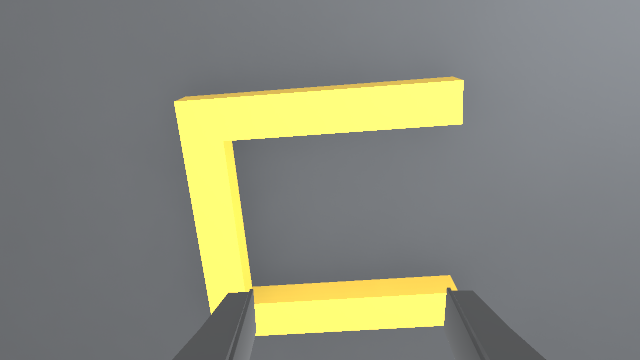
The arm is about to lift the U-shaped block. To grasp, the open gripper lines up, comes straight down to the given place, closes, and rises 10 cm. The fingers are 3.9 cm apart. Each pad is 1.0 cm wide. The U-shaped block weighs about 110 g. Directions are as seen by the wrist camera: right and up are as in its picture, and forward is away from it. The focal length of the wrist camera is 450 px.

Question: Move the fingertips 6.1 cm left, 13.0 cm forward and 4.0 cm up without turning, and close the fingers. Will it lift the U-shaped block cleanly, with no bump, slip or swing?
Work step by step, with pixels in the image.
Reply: Open fingertips: [170, 153] and [248, 152]
Their height above the table: 1.1 cm
Way in: clear.
The fingers overlap it by 0.7 cm from their tips.
Width at the pads: 2.0 cm
Once gripped, the pads press on it head-on.
Weight: about 110 g
Center of mass: [299, 216], 5.7 cm horizontally from the middle of where it's gripped
The pads can hold that.
Answer: Yes
